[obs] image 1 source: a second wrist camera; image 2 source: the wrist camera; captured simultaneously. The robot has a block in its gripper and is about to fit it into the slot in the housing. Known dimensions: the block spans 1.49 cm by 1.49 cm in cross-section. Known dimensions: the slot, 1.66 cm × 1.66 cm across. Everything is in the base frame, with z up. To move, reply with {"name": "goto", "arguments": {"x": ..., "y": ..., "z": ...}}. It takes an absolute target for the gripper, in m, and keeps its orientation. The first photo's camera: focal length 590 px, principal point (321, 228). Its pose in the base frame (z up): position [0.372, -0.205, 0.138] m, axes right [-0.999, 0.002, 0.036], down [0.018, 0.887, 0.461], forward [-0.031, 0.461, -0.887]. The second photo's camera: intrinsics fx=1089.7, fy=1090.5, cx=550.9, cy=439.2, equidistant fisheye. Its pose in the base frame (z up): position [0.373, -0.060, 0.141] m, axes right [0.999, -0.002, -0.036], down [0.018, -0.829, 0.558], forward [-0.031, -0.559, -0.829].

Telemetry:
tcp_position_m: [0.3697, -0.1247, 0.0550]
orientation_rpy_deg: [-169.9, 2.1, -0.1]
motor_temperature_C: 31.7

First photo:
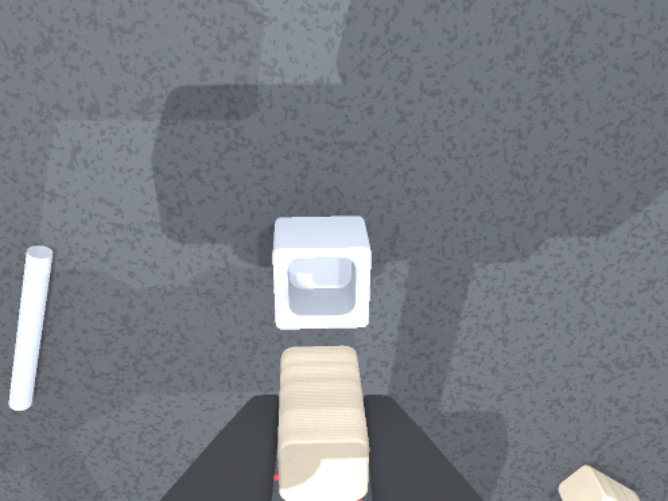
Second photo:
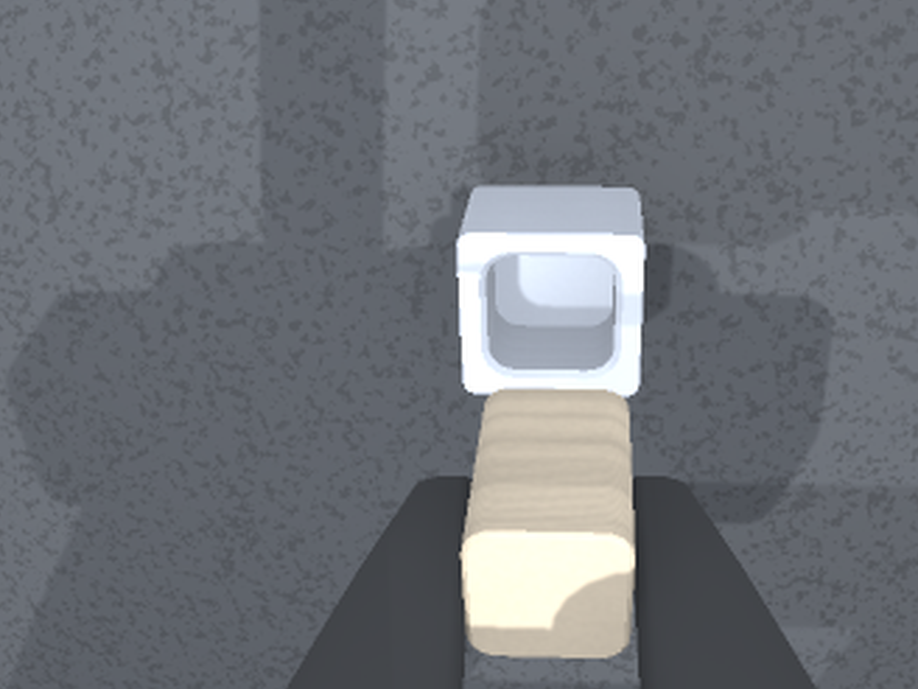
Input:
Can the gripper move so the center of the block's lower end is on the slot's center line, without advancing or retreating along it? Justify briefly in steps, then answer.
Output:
Now at [0.3697, -0.1247, 0.0550]
Move by [-0.0017, -0.0004, 0.0000]
x: 0.3697 - 0.0017 = 0.3680
y: -0.1247 - 0.0004 = -0.1251
z: 0.0550 + 0.0000 = 0.0550
Final answer: {"name": "goto", "arguments": {"x": 0.3680, "y": -0.1251, "z": 0.0550}}
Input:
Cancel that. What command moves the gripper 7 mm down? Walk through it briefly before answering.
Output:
Now at [0.3697, -0.1247, 0.0550]
Move by [0.0000, 0.0000, -0.0070]
x: 0.3697 + 0.0000 = 0.3697
y: -0.1247 + 0.0000 = -0.1247
z: 0.0550 - 0.0070 = 0.0480
Final answer: {"name": "goto", "arguments": {"x": 0.3697, "y": -0.1247, "z": 0.0480}}
